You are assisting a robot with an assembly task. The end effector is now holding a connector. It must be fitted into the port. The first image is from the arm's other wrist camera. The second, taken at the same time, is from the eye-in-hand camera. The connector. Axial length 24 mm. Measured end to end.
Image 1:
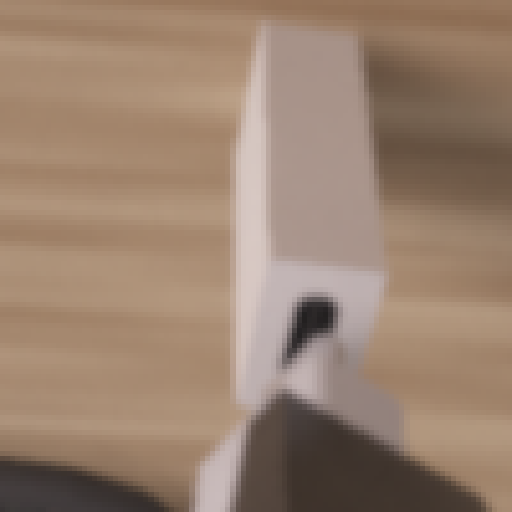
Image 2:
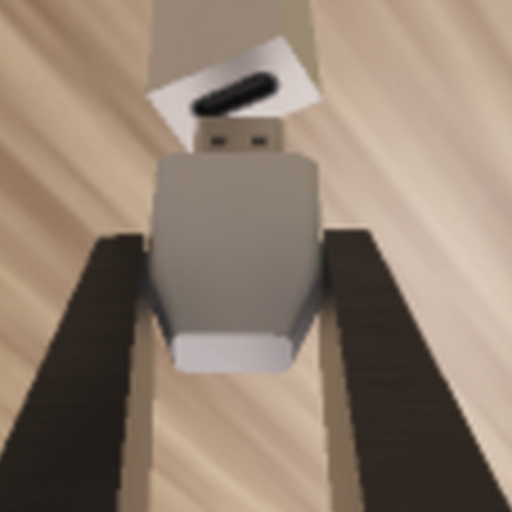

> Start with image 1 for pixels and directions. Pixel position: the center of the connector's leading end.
(301, 373)

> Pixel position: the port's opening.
(308, 341)

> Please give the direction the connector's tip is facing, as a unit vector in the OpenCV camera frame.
[0.04, -0.51, 0.86]

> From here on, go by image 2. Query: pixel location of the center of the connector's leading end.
(239, 123)

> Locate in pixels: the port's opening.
(234, 97)

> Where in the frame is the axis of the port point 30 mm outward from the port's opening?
(242, 362)

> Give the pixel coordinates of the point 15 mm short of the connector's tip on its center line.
(235, 256)

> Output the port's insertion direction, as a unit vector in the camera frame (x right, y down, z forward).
[-0.01, -0.59, 0.81]

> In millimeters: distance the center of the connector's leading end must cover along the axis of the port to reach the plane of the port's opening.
3.2 mm

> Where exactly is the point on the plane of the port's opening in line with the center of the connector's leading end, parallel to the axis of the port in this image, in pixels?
(239, 100)

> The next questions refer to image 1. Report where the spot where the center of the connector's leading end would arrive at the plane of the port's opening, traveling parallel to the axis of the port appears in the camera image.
(300, 342)

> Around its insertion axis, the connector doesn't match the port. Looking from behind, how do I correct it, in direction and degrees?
Counter-clockwise by 27.3°
